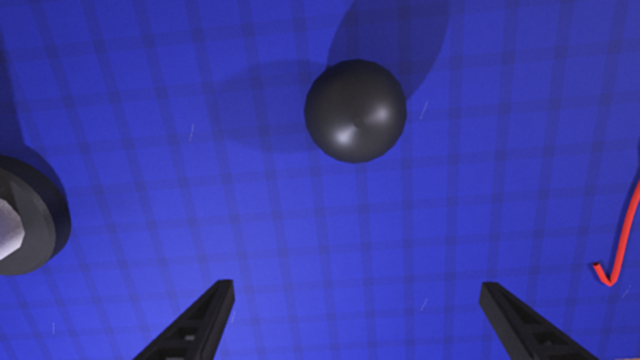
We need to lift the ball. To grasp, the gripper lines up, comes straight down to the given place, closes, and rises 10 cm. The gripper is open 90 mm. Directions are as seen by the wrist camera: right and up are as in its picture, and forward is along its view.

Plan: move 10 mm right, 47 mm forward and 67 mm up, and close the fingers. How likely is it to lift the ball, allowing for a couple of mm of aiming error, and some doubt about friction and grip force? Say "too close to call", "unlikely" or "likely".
unlikely

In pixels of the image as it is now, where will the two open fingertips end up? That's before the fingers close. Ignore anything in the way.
(276, 126) and (458, 126)

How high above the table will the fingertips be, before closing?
63 mm

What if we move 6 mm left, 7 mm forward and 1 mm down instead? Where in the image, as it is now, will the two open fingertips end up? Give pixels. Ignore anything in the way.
(223, 286) and (455, 288)

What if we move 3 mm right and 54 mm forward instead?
(264, 258) and (438, 259)

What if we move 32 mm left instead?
(148, 289) and (392, 292)

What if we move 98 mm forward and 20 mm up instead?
(270, 212) and (412, 212)

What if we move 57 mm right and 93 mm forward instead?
(359, 245) and (505, 246)

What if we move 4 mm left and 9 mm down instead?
(222, 315) and (467, 317)

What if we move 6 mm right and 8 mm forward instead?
(255, 283) and (487, 285)
